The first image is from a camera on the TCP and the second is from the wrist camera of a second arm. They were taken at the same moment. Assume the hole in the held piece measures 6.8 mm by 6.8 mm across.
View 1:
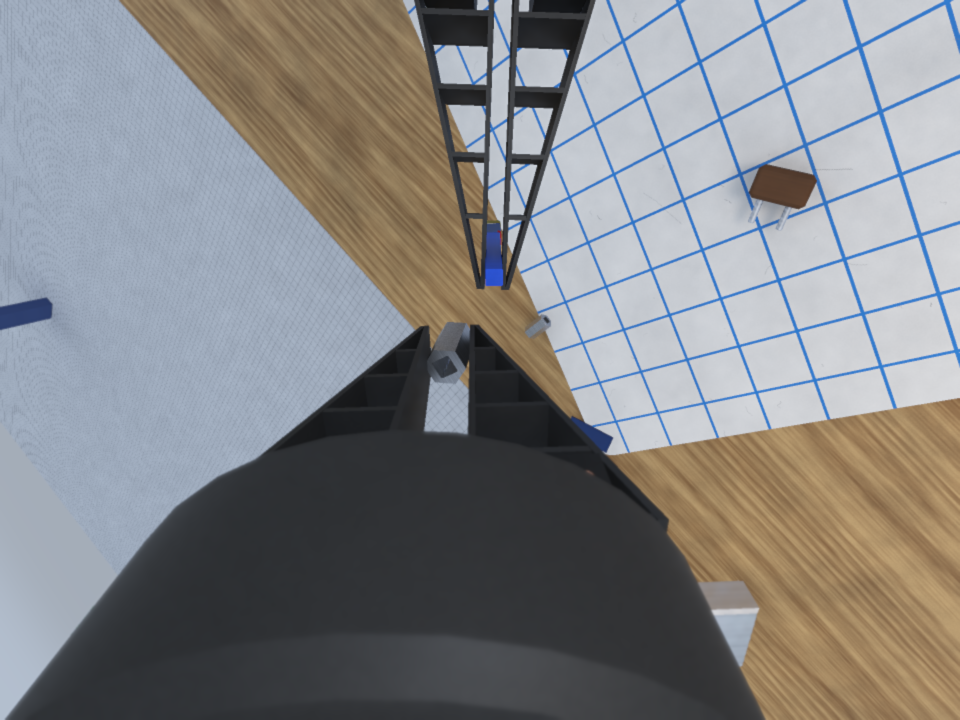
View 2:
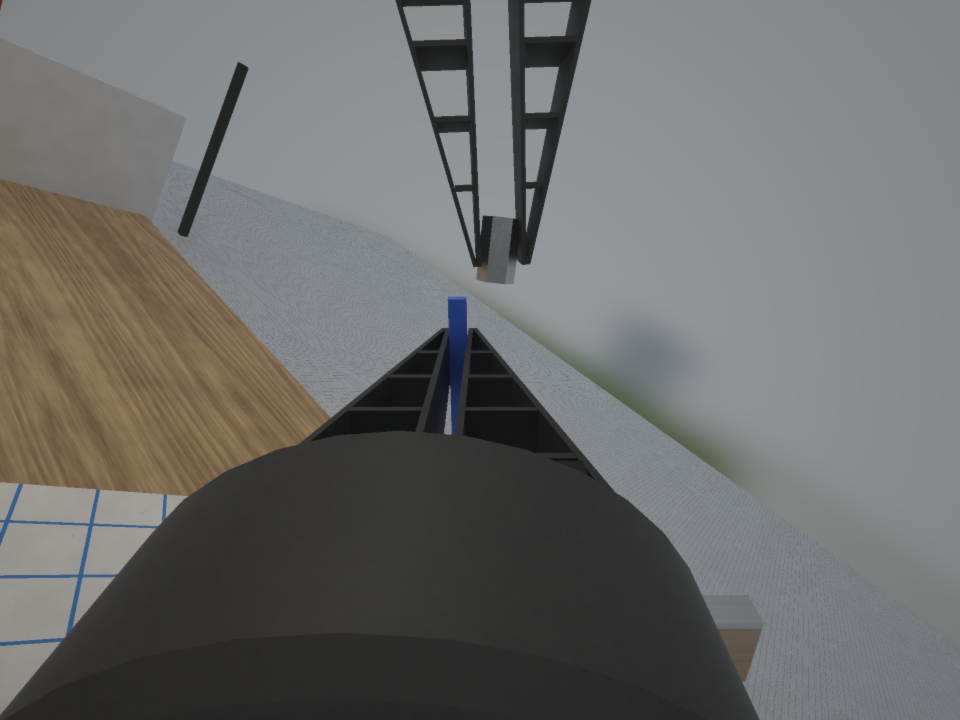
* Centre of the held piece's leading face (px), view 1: (457, 337)
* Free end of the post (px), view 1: (494, 277)
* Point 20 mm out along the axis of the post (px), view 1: (494, 294)
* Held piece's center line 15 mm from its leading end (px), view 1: (449, 355)
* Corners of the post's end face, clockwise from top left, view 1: (485, 269), (502, 268), (502, 285), (485, 286)
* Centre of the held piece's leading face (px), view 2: (494, 281)
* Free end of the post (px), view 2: (457, 297)
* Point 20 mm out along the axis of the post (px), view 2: (455, 237)
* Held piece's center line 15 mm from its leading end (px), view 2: (499, 241)
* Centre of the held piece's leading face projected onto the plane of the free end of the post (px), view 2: (494, 287)
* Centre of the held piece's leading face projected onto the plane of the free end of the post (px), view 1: (457, 334)
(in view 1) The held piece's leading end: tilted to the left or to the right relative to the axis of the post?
Right
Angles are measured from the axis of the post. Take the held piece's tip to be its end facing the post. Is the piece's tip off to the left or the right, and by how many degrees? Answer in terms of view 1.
The right, 6.5°
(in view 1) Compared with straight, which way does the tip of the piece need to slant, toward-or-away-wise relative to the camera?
Away from the camera
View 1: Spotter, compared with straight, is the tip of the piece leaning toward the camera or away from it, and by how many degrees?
Toward the camera, 3.1°
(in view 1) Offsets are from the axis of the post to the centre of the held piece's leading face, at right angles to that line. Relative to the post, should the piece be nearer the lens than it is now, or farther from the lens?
Nearer
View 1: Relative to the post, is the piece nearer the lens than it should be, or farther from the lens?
Farther
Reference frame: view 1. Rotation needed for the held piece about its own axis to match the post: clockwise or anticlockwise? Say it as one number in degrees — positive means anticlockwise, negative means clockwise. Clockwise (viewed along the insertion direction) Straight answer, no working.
-28.2
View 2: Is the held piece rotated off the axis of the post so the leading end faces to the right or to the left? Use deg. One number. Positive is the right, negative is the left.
-6.7
